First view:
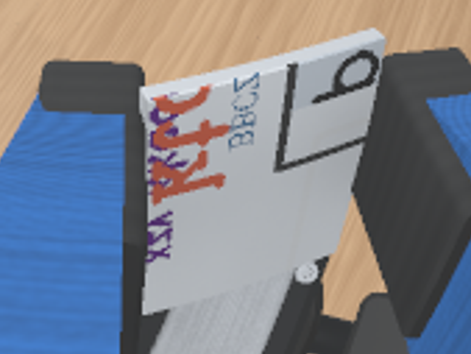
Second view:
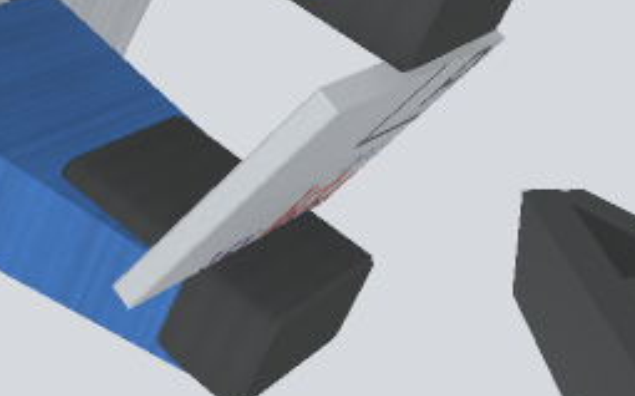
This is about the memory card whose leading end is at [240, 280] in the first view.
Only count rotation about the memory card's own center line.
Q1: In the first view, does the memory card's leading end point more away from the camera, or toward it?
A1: Away
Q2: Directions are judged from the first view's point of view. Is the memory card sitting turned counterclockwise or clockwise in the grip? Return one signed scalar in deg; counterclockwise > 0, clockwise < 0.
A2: 18
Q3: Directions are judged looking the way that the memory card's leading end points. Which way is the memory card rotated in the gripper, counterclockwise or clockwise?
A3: Counterclockwise
